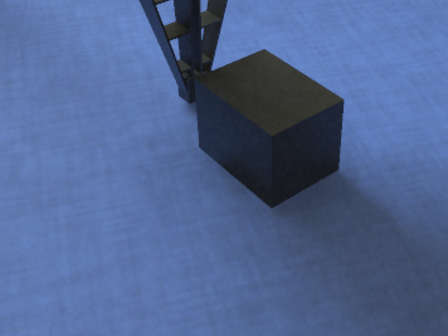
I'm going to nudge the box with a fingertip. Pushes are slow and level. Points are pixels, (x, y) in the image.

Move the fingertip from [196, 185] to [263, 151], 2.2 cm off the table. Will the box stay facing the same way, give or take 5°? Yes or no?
No
